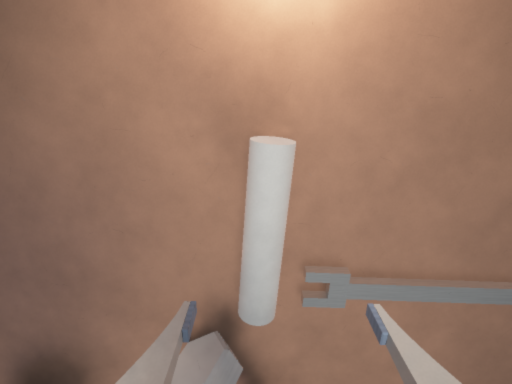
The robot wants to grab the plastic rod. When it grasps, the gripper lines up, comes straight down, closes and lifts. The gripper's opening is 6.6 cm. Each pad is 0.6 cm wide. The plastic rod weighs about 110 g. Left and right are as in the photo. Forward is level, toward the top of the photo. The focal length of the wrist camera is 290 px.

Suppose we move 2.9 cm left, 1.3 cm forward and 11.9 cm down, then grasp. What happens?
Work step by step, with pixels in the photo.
Open fingertips: (188, 180) and (274, 181)
Their height above the table: 1.0 cm
Way in: a finger hits the plastic rod at (277, 187).
Answer: A finger hits the plastic rod on the way in.

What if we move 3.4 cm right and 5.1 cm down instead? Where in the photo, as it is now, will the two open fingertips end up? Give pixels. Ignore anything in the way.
(276, 241) and (395, 242)

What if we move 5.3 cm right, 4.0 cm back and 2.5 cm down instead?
(314, 334) and (442, 336)

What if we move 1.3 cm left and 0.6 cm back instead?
(165, 317) and (331, 319)

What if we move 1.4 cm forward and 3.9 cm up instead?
(161, 374) and (429, 378)

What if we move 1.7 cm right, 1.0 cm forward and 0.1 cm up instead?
(238, 285) and (414, 287)

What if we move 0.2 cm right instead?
(203, 306) and (372, 308)

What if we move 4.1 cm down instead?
(212, 249) and (338, 251)
